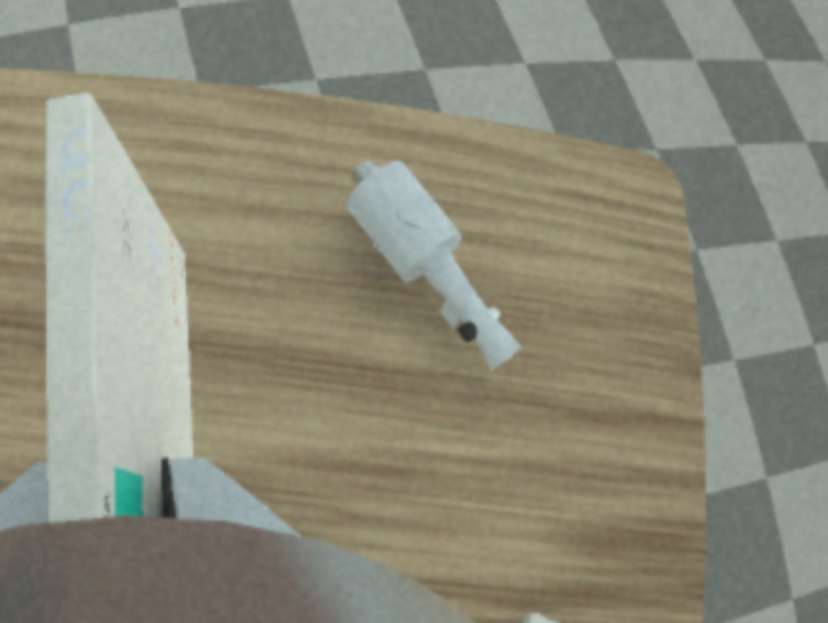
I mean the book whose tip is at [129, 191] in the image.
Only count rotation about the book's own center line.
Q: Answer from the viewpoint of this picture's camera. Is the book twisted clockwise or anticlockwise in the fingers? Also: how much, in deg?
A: anticlockwise, 14°
